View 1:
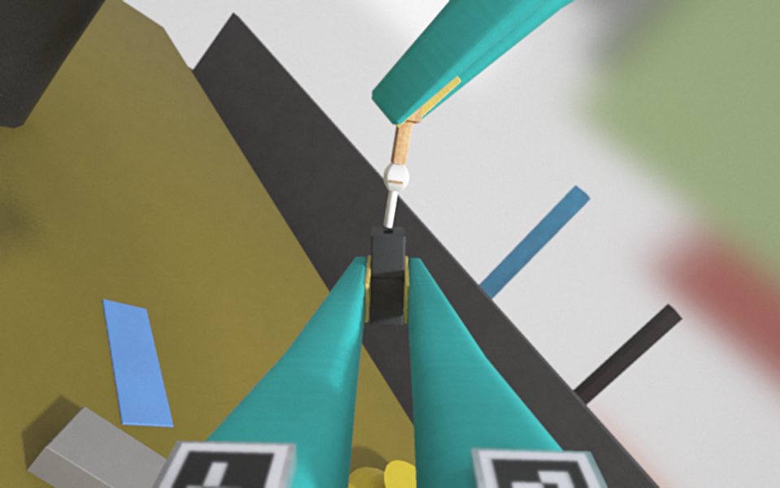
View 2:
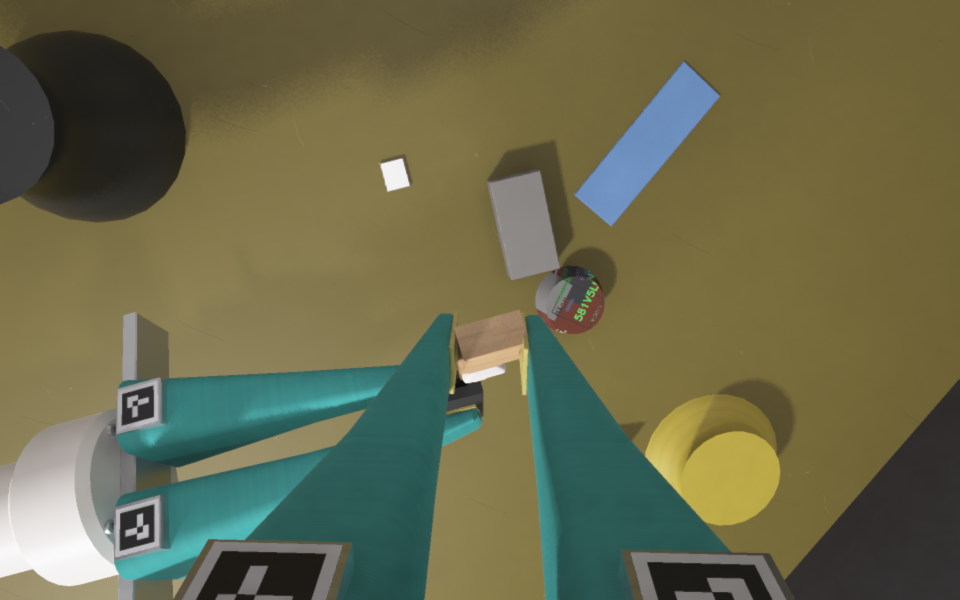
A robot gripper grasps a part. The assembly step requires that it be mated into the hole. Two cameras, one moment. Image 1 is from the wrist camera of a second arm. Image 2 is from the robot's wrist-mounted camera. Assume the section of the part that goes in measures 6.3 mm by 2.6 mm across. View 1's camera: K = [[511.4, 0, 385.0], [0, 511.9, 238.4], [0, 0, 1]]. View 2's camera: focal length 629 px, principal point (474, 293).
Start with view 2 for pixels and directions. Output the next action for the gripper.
Tilt the part's tail end 4 degrees left and 7 degrees away from the camera, pivoting on its tip. Twist it 3 degrees clockwise, as seen from its tail end. Shift the part 7.1 mm left and 1.3 mm towards the camera. Then push it straight in.
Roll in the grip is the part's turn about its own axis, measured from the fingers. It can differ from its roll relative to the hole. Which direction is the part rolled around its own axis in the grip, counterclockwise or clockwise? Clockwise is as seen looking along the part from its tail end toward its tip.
Counterclockwise
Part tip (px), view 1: (387, 225)
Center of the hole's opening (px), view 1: (388, 231)
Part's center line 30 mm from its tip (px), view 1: (401, 140)
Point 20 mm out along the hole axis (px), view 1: (389, 172)
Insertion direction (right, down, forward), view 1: [-0.02, 0.97, 0.23]
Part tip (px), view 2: (478, 377)
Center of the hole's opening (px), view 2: (458, 382)
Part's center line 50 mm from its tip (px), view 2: (490, 339)
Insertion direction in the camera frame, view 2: [0.02, 0.44, 0.90]
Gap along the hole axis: 0.4 mm
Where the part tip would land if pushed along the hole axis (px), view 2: (478, 377)
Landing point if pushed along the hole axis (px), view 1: (387, 227)
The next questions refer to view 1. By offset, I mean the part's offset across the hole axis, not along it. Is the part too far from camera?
Yes
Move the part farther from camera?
No
